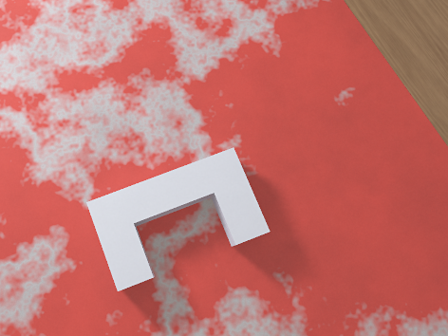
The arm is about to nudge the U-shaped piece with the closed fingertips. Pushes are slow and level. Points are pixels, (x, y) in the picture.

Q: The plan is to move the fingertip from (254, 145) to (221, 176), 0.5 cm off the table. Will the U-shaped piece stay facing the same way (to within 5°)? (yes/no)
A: yes
